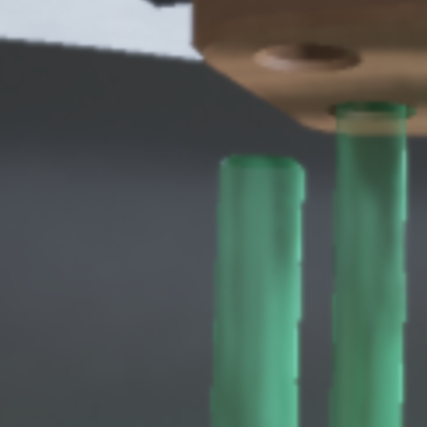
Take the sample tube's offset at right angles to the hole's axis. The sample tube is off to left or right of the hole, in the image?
Left

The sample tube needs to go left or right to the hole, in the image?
Right
